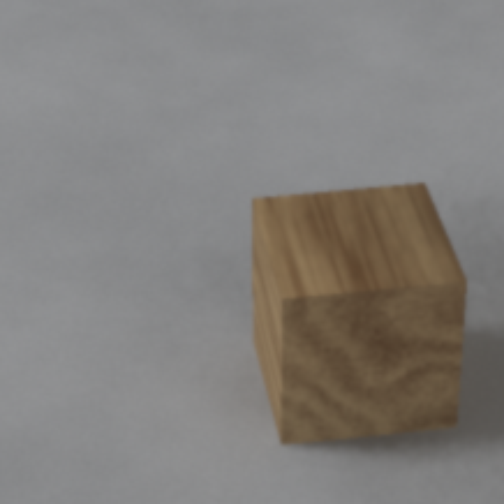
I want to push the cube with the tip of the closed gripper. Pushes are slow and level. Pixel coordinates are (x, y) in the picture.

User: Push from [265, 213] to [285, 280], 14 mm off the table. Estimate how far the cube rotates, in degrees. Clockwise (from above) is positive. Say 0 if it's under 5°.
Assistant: -25
